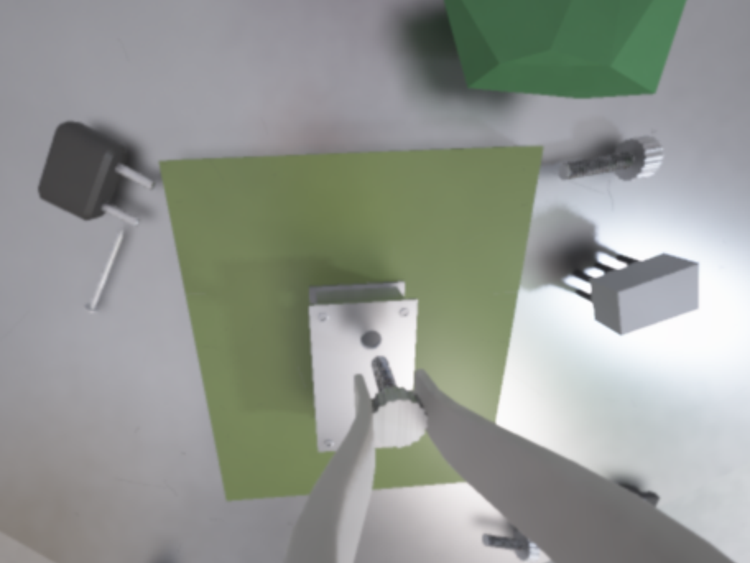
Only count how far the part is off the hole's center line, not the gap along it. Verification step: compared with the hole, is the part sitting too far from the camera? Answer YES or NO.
YES
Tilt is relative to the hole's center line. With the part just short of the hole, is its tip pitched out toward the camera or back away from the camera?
Back away from the camera
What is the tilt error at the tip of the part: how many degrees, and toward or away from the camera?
2.6° away from the camera
